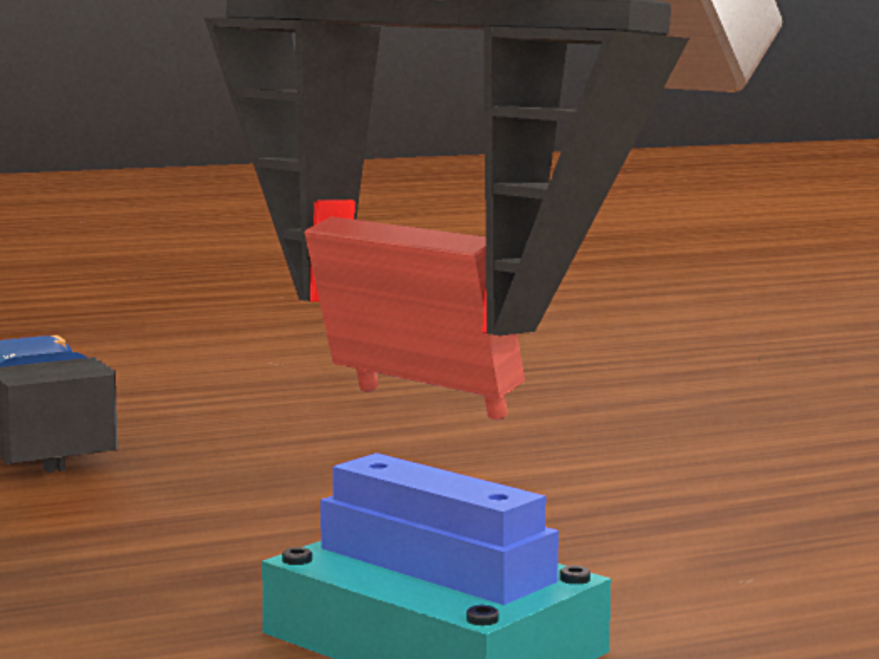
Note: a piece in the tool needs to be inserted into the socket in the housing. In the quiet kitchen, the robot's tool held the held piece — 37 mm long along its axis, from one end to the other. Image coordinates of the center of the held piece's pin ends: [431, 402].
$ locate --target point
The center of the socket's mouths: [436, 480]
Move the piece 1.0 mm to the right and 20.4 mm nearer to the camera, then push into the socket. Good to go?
Not yet. That move goes the wrong way. Tilt the piece's rear end 10° to the right and 12° further from the camera, pivoting on its leading end. Move the piece 1.0 mm to the right and 20.4 mm further from the camera. Then push it straight in.

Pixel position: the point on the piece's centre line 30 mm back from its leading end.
[405, 266]

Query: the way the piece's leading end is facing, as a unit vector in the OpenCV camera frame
[0.17, 0.91, 0.37]

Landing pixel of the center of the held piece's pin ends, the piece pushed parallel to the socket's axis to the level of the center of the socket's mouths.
[431, 509]
